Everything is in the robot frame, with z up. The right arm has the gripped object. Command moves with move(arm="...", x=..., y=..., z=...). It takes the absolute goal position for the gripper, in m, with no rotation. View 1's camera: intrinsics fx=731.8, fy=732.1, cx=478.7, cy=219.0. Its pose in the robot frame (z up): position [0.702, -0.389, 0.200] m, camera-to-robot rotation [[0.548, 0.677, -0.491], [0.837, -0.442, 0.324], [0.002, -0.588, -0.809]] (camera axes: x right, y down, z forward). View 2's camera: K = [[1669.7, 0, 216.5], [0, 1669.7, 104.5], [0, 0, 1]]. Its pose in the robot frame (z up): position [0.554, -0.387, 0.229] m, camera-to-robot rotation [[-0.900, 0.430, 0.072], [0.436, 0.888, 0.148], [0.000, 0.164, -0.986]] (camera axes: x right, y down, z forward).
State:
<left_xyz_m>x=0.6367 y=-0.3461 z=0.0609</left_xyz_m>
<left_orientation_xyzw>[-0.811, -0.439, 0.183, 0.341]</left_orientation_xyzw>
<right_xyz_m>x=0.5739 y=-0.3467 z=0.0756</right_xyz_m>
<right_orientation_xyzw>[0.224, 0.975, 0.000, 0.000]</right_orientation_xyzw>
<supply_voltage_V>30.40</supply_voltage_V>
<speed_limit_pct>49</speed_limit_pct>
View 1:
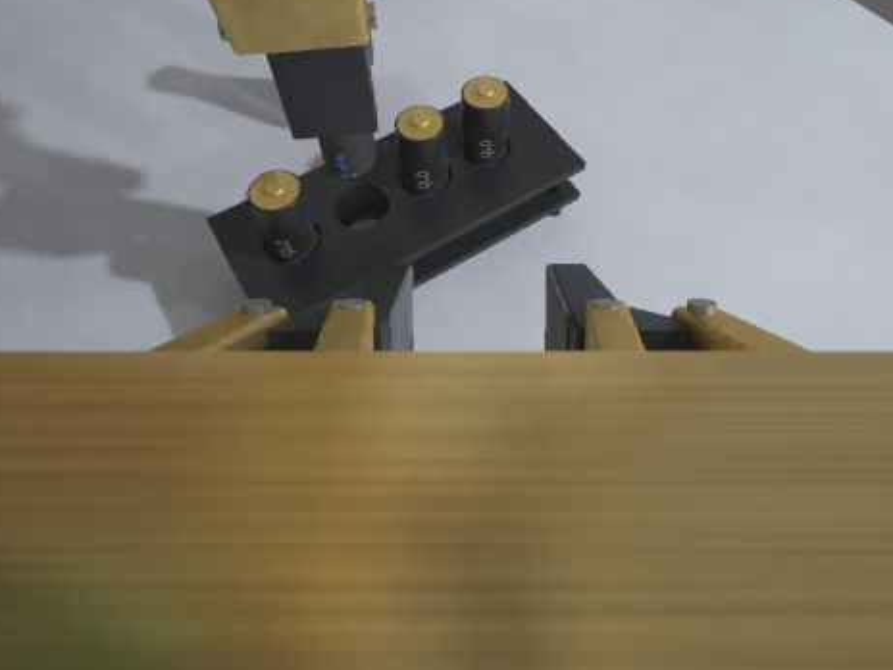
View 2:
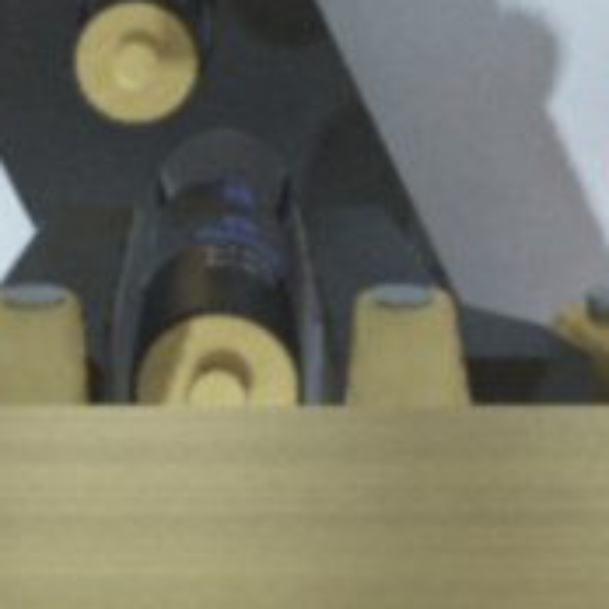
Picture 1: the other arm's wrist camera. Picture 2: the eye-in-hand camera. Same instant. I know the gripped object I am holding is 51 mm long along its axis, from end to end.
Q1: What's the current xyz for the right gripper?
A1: x=0.5739 y=-0.3467 z=0.0756

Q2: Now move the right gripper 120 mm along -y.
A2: move(arm="right", x=0.5739, y=-0.4667, z=0.0756)

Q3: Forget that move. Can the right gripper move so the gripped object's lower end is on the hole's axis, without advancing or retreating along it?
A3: move(arm="right", x=0.5731, y=-0.3464, z=0.0756)
